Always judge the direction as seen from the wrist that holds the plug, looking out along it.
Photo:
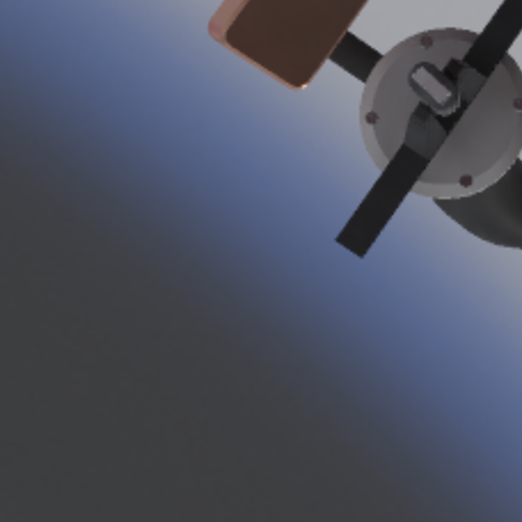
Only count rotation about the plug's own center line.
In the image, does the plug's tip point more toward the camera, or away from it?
toward
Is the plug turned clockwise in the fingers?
no
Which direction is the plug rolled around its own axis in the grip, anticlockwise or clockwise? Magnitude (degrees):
9° anticlockwise
